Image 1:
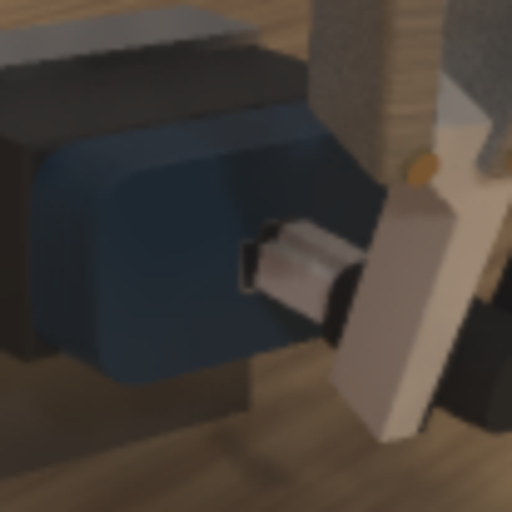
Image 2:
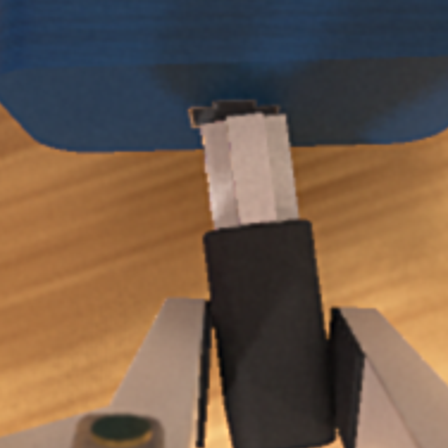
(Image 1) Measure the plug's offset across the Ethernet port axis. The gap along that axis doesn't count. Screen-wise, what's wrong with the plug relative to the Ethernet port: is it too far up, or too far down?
It's too far up on the screen.
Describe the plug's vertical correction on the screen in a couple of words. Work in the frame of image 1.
Move it down
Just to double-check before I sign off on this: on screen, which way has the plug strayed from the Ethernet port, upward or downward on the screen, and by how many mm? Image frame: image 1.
Upward, 0.9 mm
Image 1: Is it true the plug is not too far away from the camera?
No
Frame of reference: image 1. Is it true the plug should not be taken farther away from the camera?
Yes
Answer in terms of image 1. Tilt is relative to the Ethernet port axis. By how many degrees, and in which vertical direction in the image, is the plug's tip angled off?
5° up
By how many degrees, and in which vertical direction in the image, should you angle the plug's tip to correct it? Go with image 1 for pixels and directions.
5° down
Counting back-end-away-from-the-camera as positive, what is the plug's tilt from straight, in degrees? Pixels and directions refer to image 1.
9 degrees
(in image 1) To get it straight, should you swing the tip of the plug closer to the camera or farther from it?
farther
